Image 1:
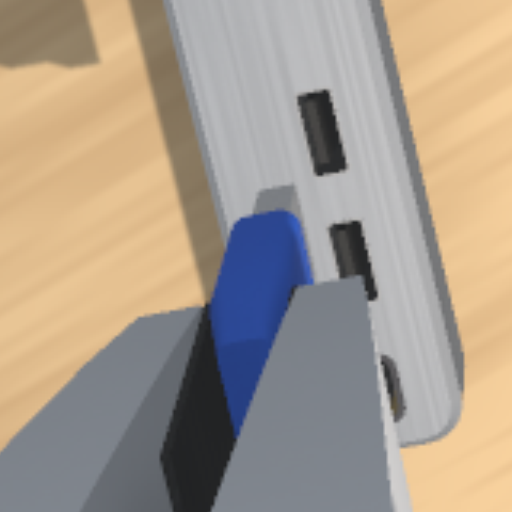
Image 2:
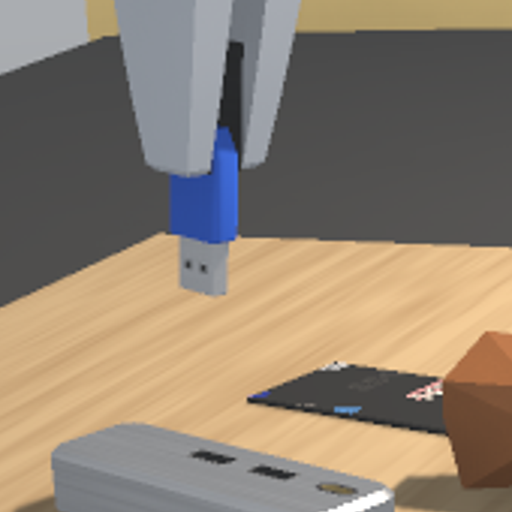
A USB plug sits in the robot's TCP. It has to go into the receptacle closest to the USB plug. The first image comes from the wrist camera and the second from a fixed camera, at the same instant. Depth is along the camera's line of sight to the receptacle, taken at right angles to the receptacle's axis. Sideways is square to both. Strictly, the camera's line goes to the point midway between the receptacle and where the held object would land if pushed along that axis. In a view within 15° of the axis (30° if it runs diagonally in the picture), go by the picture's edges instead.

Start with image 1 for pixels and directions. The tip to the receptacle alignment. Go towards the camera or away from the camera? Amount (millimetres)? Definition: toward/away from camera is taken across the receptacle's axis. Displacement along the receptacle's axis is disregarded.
away, 0.5 mm
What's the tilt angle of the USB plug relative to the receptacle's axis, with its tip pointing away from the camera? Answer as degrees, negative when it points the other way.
-1
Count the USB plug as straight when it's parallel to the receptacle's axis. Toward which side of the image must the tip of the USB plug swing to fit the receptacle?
Right
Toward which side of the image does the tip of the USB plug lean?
Left
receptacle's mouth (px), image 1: (322, 132)
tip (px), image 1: (287, 233)
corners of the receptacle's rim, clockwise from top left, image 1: (296, 95), (328, 88), (348, 170), (315, 176)
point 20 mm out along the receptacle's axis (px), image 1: (302, 180)
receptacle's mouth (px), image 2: (212, 457)
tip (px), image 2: (202, 290)
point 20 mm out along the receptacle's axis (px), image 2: (206, 372)
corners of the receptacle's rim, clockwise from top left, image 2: (186, 455), (201, 450), (238, 459), (222, 464)
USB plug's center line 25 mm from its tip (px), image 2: (203, 176)
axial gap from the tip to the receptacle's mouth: 38.5 mm
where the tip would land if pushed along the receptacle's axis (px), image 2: (215, 456)
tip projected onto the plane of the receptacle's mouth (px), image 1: (328, 131)
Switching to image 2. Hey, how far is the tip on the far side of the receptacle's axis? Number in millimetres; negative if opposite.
0.6
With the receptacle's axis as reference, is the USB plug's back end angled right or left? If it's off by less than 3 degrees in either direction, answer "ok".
right
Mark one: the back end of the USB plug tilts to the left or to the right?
right
